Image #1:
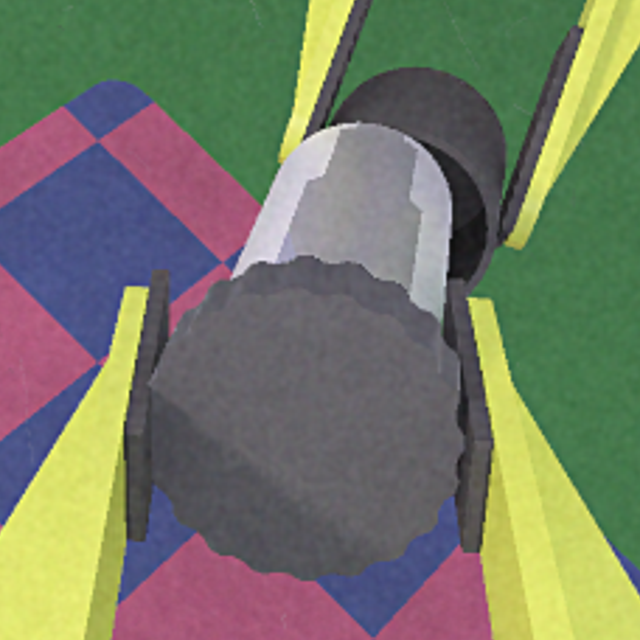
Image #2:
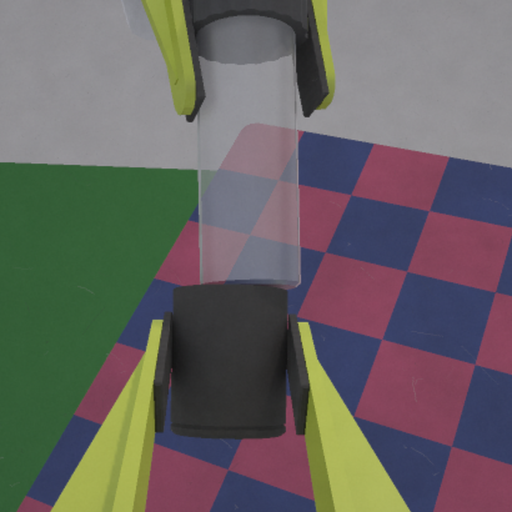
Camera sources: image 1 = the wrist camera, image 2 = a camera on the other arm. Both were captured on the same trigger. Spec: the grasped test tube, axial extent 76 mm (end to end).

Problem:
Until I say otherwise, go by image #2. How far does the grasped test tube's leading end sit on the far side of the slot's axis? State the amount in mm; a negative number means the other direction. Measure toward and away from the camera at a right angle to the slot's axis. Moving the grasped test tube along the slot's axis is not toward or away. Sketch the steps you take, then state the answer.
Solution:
Image #2: leading end at (250, 288), slot at (230, 290)
Image #1: leading end at (360, 209), slot at (392, 227)
Let g be the gap along the axis, d the offset away from image #2's camera, and s the offset to the right in image #2
s ≈ 5.3 mm
In image #2 it looks 0.8 mm out along the axis: 0.99 g - 0.11 d = 0.8
In image #1 it looks -1.2 mm out along the axis: 0.34 g + 0.94 d - 0.07 s = -1.2
Solving: g = 0.7 mm, d = -1.1 mm
Final answer: -1.1

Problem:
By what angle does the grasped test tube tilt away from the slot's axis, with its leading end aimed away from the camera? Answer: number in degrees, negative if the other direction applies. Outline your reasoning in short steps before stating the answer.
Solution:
Leading end at (250, 288)
50 mm back along its center line: (246, 100)
If it were straight, that would be at (253, 102)
The difference has a component of 1.7 px closer to the camera
At about 1.43 px/mm, that's 1.7 / 1.43 = 1.2 mm
Its back end leans asin(1.2 / 50) = 1° that way, so its leading end points farther from the camera
Final answer: 1

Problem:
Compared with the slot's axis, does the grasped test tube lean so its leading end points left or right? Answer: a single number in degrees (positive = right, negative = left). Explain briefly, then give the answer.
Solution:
Leading end at (250, 288)
50 mm back along its center line: (246, 100)
If it were straight, that would be at (253, 102)
The difference has a component of 7.0 px left
At about 3.75 px/mm, that's 7.0 / 3.75 = 1.9 mm
Its back end leans asin(1.9 / 50) = 2° that way, so its leading end points right
Final answer: 2
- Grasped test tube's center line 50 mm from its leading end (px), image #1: (326, 341)
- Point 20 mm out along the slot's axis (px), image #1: (376, 276)
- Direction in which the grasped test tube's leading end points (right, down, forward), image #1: [0.14, -0.37, 0.92]
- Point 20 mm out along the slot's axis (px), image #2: (231, 216)
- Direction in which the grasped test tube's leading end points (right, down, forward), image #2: [0.02, 1.00, -0.02]
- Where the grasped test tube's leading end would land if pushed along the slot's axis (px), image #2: (250, 290)
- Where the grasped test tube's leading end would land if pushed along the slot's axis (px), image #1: (361, 207)
